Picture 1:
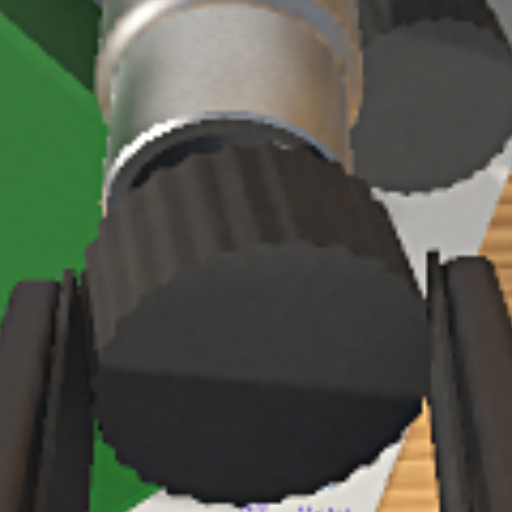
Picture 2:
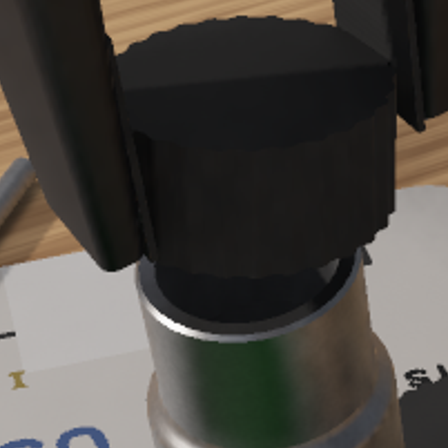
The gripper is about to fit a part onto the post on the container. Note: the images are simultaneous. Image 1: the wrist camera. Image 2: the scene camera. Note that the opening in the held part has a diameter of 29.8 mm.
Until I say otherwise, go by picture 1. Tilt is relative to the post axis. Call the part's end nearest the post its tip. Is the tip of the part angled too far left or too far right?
Too far left
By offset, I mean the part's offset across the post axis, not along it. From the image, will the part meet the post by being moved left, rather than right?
Yes
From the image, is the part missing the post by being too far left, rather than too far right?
No
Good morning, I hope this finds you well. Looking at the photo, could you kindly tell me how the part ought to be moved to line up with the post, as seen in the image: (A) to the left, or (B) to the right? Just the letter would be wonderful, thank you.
A
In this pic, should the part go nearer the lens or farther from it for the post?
Nearer
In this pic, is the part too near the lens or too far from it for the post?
Too far
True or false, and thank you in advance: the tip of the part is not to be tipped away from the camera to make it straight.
True
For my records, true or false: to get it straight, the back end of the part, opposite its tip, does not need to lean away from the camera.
False
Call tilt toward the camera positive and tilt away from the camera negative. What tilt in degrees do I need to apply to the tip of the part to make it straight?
+7°
